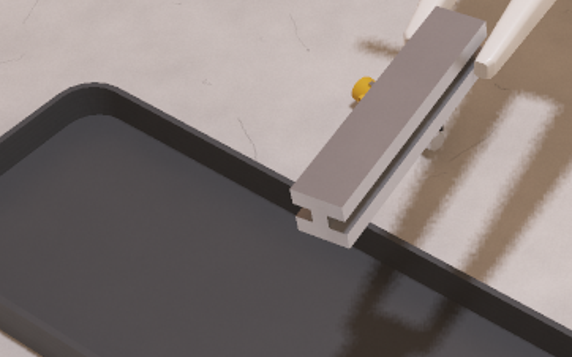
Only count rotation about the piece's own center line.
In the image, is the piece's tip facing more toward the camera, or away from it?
toward

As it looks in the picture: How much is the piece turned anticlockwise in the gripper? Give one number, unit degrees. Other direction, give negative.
6
